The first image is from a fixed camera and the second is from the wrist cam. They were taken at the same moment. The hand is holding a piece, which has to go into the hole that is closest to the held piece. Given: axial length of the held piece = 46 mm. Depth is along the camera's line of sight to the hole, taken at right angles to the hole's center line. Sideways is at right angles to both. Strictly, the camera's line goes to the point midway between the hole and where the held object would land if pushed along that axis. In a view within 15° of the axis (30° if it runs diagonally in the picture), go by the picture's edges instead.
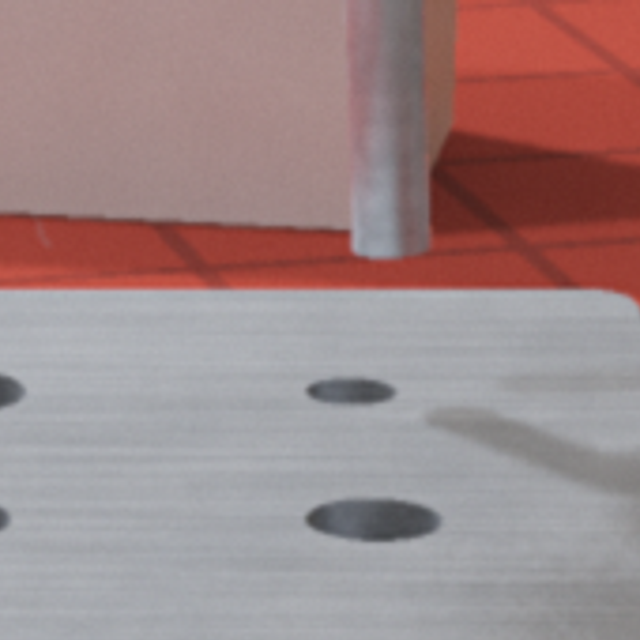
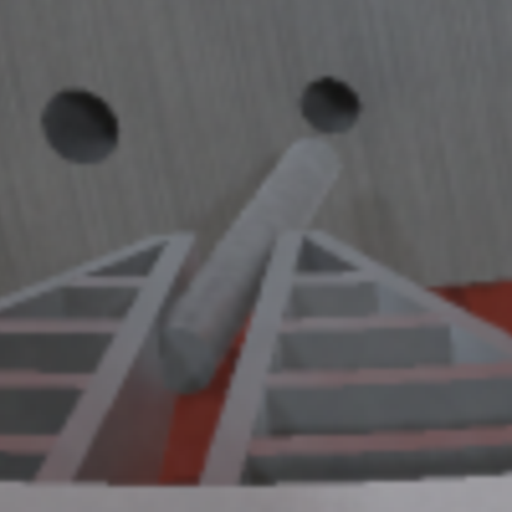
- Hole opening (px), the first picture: (351,391)
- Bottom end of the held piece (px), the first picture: (391,247)
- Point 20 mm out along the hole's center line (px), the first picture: (360,102)
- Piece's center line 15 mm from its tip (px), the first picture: (385,27)
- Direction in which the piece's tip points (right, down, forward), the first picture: [0.08, 0.93, 0.36]
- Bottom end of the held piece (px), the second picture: (312,163)
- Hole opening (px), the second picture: (329,106)
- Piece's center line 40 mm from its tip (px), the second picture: (201,326)
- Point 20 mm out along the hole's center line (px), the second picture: (285,179)
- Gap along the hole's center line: 10.1 mm
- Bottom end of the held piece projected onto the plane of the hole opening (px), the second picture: (333,127)
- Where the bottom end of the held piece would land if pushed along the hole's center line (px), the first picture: (386,392)

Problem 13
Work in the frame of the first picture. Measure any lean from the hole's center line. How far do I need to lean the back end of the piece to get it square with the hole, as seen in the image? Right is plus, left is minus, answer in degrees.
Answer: 3.4°

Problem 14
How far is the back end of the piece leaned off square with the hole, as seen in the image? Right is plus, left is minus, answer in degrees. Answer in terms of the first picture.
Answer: -3.4°

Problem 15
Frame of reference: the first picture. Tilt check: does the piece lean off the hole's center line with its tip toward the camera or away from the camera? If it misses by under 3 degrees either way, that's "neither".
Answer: neither
